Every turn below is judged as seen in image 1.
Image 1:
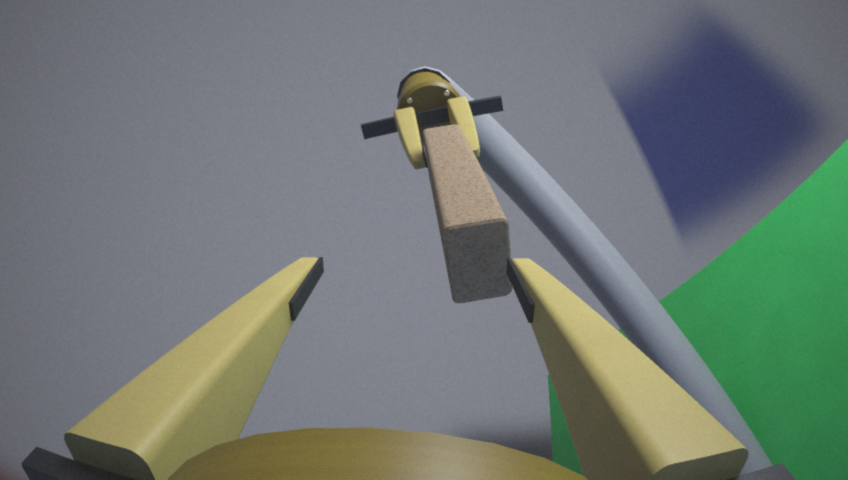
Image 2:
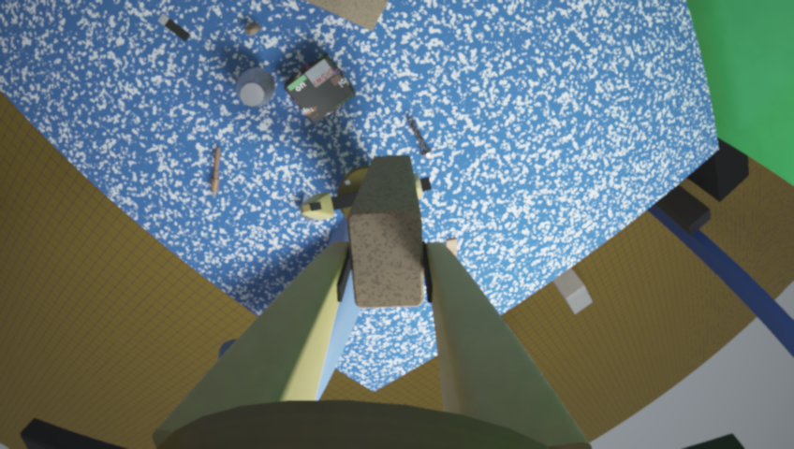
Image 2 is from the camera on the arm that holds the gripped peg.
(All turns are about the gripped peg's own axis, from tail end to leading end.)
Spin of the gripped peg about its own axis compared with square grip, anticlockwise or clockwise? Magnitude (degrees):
Clockwise, 3 deg
